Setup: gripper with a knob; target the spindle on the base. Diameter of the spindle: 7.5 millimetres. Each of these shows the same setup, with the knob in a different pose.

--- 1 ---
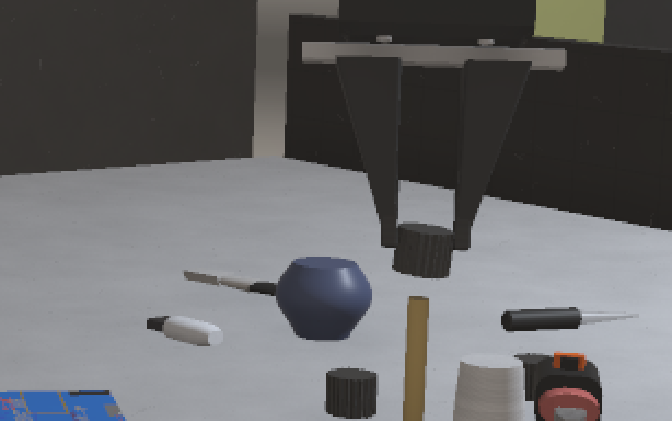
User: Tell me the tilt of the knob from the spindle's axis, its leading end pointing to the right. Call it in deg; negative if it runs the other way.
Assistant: -5
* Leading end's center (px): (420, 272)
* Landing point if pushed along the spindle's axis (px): (419, 300)

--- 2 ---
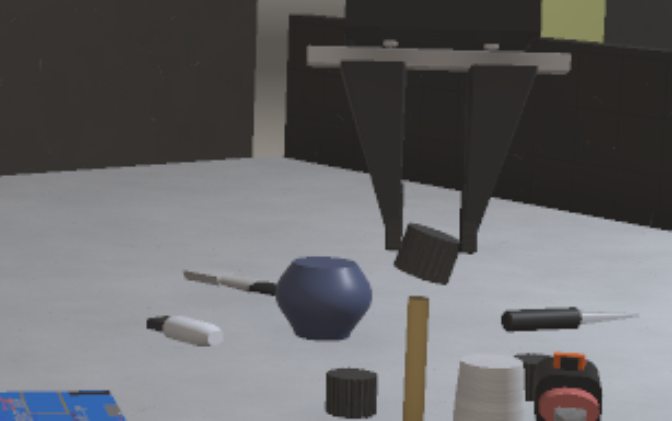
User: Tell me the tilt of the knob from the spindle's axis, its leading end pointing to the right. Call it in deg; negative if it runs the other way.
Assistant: -17
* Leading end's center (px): (420, 274)
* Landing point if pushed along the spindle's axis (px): (419, 299)

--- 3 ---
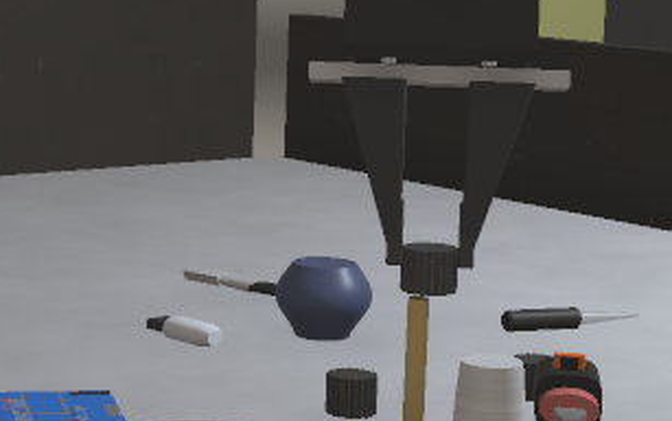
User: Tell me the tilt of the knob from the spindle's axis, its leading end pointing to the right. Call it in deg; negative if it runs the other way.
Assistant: 0
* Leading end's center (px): (428, 290)
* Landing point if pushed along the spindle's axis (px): (427, 297)

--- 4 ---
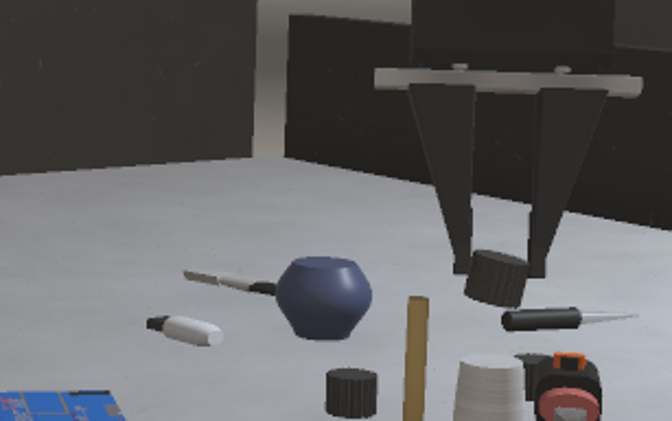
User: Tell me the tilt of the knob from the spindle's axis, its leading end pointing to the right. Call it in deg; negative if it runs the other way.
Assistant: -10
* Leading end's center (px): (491, 300)
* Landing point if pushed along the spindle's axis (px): (491, 305)

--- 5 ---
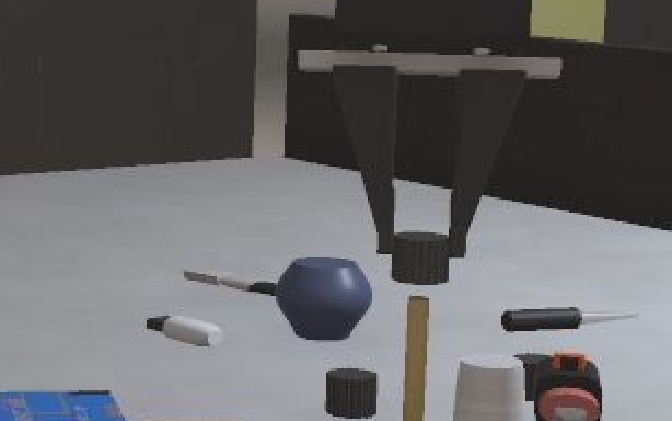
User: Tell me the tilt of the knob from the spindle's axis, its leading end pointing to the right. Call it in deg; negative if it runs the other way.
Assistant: 0
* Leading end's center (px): (419, 279)
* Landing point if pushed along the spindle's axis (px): (418, 298)

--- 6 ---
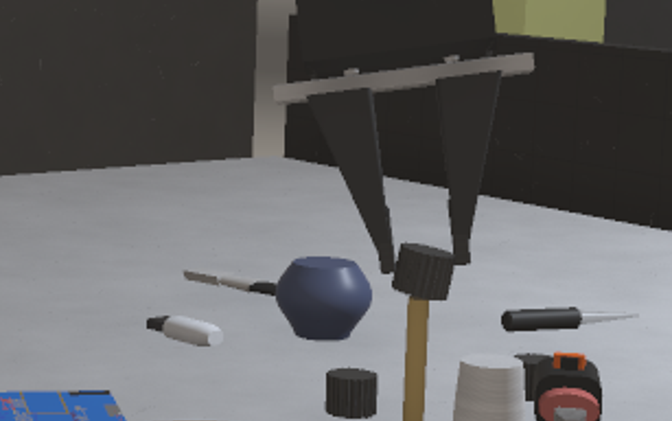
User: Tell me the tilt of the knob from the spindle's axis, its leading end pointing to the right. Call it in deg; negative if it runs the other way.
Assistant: -10
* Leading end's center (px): (419, 292)
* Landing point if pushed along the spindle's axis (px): (418, 298)

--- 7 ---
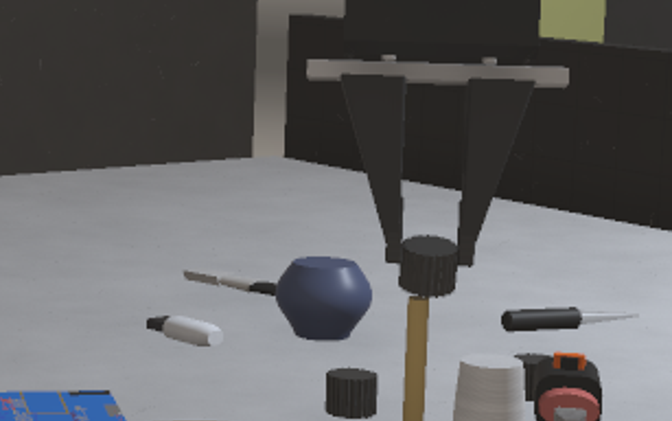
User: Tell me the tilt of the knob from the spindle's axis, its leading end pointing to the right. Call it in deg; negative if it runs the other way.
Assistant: -2
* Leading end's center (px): (426, 286)
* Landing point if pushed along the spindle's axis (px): (426, 297)

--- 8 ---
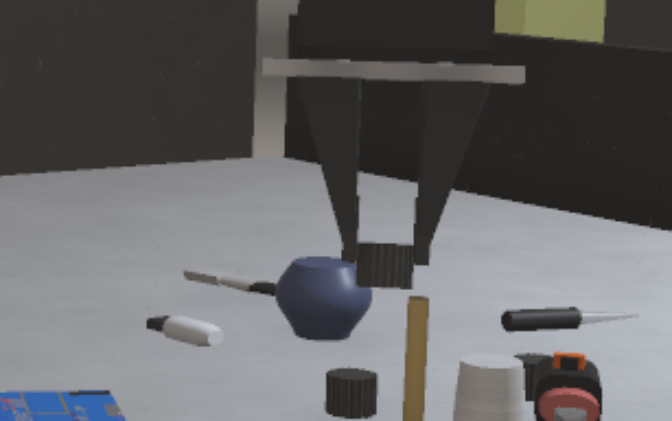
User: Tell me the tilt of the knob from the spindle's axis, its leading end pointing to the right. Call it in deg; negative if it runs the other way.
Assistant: 0
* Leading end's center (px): (383, 287)
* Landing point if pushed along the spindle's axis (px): (383, 296)
